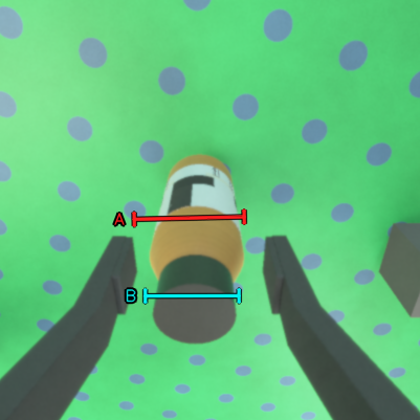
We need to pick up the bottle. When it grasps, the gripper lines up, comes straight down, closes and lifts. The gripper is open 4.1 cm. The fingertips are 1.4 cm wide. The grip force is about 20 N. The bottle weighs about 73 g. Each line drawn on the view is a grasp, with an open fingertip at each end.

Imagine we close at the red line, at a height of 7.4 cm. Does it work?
No.
